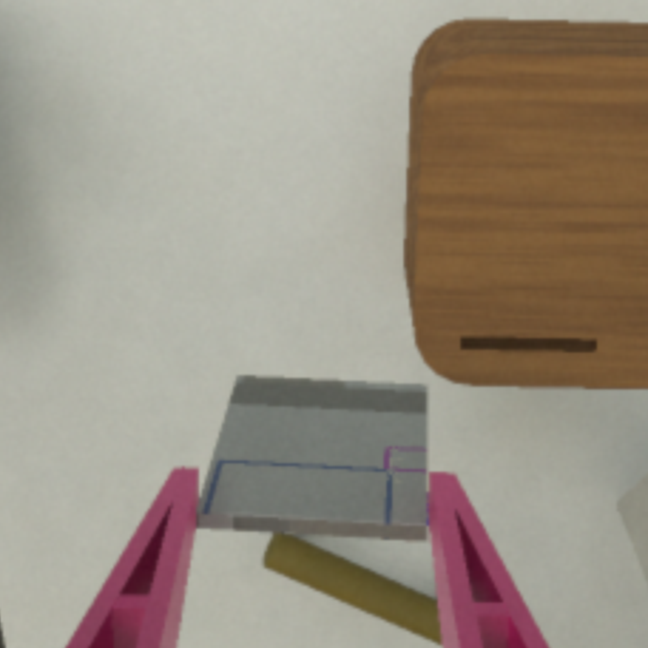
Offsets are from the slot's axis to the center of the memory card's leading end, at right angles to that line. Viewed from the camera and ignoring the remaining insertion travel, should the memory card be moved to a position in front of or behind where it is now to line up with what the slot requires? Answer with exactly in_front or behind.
behind

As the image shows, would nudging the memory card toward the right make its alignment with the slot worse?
No

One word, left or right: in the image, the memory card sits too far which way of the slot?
left

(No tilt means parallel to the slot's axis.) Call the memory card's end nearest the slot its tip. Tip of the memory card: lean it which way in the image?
Left

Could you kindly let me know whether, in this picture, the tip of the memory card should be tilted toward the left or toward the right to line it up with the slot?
The tip should be tilted toward the left.
